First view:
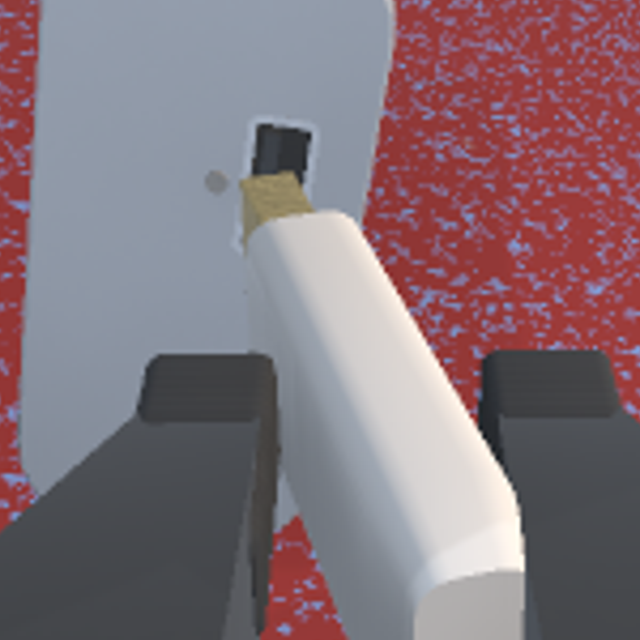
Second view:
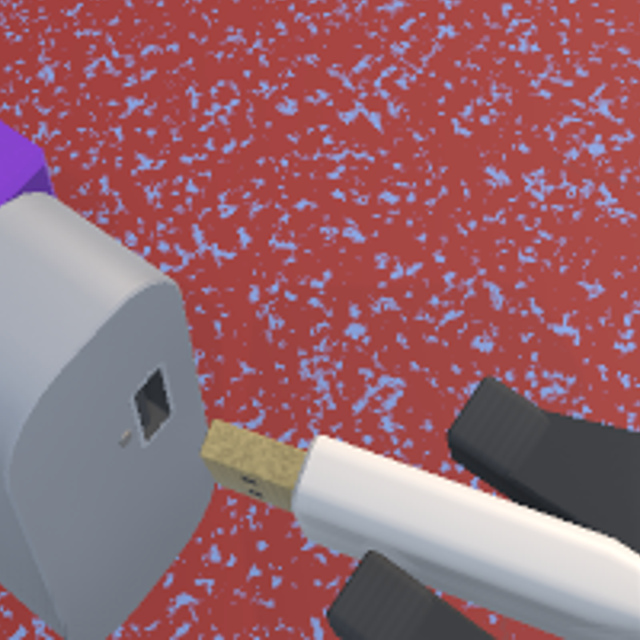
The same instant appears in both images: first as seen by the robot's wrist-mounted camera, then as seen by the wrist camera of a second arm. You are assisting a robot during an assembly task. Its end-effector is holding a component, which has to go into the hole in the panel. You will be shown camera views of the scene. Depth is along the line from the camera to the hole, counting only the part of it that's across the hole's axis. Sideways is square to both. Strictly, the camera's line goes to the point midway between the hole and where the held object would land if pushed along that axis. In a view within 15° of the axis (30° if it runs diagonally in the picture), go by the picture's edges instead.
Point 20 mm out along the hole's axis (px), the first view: (262, 303)
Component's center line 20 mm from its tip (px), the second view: (377, 511)

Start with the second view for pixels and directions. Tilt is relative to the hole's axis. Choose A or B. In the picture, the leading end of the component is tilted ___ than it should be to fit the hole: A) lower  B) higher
A

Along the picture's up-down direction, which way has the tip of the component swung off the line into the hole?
Downward
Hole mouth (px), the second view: (152, 405)
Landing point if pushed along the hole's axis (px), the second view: (152, 405)
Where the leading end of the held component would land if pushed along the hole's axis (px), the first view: (275, 189)
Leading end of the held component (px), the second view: (214, 451)

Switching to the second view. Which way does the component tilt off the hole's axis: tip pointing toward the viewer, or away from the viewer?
Toward

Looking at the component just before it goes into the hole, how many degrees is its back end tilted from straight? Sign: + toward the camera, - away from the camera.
-3.5°
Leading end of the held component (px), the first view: (269, 239)
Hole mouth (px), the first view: (275, 190)
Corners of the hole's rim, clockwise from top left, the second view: (159, 365), (171, 414), (145, 443), (133, 395)
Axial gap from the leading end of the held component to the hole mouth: 10 mm
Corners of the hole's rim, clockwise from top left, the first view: (257, 122), (312, 130), (292, 254), (240, 247)
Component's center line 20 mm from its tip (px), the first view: (331, 368)

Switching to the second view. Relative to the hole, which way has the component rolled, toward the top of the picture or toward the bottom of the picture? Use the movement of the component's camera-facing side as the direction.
Down

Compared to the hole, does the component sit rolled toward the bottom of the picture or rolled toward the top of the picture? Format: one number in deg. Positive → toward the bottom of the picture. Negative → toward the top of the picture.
10.1
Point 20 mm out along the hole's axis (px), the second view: (286, 504)
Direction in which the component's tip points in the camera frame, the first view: [-0.29, -0.52, 0.81]
